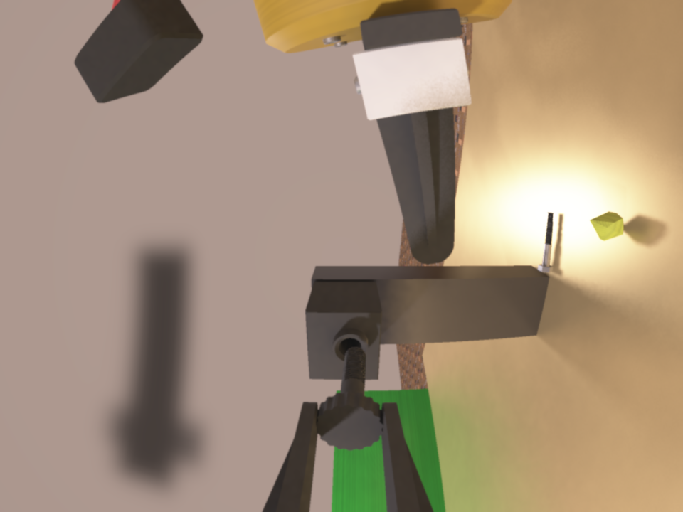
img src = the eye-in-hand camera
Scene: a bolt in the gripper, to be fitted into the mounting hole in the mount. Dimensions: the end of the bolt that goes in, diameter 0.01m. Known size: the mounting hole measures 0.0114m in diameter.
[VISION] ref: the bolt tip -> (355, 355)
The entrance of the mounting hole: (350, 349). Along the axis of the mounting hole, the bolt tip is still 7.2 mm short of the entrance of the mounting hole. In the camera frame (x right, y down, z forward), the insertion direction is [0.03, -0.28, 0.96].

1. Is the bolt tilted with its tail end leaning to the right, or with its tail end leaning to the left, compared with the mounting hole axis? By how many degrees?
Left, 3 degrees
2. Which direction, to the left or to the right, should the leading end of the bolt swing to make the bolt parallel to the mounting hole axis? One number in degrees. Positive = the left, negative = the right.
3
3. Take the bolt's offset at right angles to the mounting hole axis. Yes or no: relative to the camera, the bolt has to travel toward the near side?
No
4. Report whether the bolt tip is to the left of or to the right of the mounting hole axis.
Right
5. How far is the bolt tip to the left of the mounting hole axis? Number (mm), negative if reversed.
-3
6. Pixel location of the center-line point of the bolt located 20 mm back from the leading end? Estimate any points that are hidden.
(353, 380)
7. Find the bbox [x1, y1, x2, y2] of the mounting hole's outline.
[338, 340, 361, 359]
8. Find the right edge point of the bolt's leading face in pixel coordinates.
(365, 355)
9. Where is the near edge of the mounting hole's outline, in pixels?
(350, 339)
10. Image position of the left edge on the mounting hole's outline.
(338, 349)
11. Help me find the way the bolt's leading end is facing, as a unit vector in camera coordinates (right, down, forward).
[0.08, -0.28, 0.96]
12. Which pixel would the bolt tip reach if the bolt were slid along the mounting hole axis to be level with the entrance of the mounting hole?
(355, 347)
